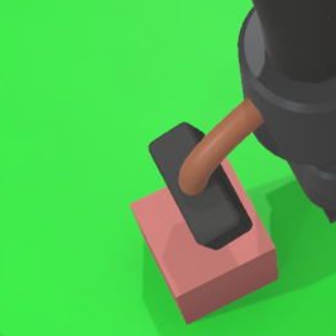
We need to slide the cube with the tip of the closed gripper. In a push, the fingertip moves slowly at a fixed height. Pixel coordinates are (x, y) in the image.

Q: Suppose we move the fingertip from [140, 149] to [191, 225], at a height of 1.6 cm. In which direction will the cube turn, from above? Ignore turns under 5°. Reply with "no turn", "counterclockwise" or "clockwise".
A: no turn
